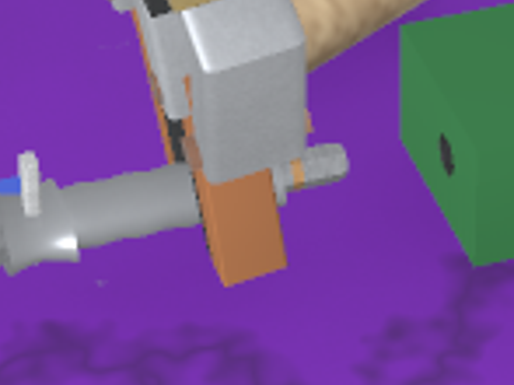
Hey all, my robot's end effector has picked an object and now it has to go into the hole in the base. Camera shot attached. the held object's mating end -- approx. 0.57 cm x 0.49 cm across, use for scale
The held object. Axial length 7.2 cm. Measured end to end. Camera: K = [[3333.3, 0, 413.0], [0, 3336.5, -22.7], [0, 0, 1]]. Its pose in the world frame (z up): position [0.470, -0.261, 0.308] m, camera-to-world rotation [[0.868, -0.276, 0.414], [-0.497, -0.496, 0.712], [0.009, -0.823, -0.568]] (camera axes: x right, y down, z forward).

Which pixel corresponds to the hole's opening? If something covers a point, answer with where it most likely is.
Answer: (446, 155)
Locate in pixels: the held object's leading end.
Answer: (343, 160)
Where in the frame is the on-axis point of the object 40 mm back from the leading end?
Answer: (70, 218)
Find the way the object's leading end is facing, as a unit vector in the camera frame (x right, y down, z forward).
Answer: [0.94, -0.19, 0.27]
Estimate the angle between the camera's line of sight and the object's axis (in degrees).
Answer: 76°
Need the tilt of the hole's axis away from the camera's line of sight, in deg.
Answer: 74°
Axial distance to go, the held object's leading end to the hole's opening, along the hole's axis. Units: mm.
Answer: 16 mm
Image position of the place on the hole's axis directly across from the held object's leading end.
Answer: (343, 177)
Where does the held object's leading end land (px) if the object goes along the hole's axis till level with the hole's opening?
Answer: (446, 138)
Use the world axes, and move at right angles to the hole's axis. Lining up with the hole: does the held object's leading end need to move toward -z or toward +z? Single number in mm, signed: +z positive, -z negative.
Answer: -3
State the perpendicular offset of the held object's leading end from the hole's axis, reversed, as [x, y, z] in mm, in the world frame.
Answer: [0.0, 0.2, -3.2]
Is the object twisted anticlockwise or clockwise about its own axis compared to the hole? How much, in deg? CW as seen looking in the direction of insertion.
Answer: Unclear from this view: somewhere between 23° clockwise and 19° anticlockwise. I'd look again from closer, or from another side.
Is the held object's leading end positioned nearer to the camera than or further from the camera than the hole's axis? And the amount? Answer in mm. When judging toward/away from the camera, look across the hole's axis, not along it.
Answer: Nearer, 2 mm
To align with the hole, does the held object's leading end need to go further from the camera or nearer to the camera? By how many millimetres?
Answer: Further, 2 mm
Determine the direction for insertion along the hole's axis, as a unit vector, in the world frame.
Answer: [0.98, -0.18, 0.00]
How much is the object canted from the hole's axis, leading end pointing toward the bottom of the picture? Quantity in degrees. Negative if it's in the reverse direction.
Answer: 0
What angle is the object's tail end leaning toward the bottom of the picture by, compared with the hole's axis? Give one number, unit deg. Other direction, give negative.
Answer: 0
